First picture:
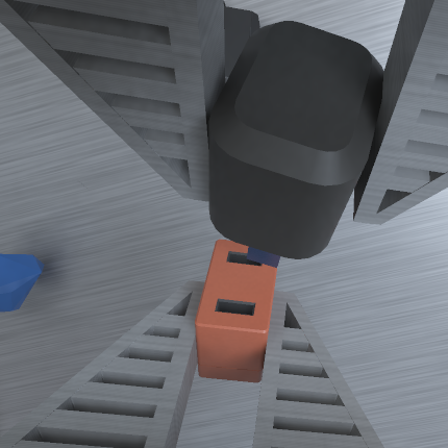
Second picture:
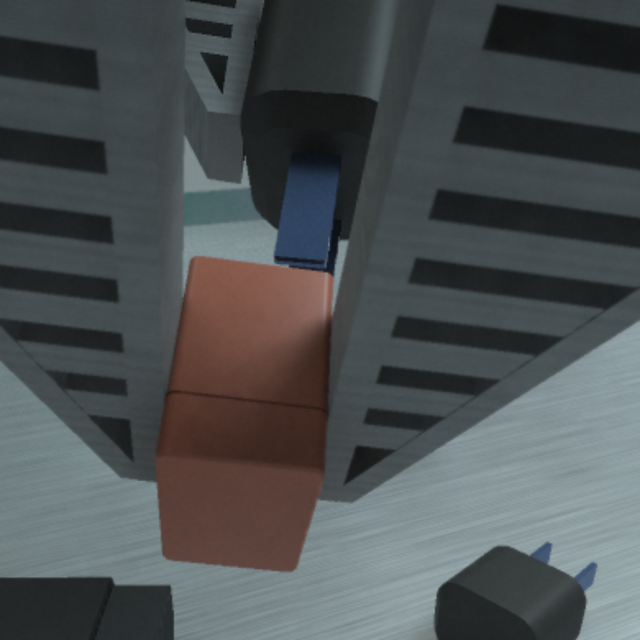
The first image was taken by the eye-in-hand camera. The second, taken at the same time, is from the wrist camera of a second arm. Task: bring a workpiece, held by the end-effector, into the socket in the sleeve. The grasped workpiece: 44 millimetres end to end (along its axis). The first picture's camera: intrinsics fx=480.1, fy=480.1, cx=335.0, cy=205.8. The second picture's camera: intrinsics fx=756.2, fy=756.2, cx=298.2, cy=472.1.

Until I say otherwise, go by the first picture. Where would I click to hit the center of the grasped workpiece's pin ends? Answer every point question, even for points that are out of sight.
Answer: (272, 234)
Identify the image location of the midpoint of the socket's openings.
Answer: (240, 281)
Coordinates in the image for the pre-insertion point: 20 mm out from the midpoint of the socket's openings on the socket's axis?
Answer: (243, 219)
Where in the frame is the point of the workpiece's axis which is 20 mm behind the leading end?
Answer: (284, 180)
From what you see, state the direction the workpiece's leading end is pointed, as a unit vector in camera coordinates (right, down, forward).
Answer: [-0.22, 0.51, 0.83]
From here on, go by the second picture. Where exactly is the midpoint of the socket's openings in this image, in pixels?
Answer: (255, 334)
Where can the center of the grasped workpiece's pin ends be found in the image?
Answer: (301, 293)
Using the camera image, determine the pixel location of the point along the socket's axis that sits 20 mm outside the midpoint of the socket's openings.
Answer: (268, 214)
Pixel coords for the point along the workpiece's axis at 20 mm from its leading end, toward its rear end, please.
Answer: (322, 167)
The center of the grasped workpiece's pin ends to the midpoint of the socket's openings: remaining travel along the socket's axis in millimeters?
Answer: 11.6 mm
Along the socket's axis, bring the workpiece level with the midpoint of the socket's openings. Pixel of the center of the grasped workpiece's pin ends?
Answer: (296, 365)
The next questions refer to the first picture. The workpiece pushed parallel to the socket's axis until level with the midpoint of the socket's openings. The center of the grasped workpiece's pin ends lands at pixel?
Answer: (268, 267)
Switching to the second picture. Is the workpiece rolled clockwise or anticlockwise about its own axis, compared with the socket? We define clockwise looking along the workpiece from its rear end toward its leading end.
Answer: clockwise
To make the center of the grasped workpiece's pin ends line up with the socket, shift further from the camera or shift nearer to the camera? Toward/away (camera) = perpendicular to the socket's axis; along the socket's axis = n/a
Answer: nearer
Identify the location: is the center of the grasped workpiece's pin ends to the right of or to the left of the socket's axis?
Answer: right
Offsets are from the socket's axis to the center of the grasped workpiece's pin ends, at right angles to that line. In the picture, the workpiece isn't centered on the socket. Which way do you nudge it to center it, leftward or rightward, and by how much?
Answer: Leftward, 5.2 mm
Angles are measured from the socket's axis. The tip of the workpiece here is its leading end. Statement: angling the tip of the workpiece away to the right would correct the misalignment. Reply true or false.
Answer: true
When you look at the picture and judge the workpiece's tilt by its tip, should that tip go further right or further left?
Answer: The tip should go further right.
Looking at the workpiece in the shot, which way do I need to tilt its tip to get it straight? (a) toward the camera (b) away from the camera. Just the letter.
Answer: a
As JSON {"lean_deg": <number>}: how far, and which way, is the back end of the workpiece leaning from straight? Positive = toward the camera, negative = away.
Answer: {"lean_deg": 12.3}
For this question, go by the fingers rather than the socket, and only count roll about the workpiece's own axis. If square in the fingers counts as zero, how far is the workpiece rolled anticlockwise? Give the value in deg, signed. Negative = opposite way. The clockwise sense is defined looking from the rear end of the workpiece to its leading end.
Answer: -9.2
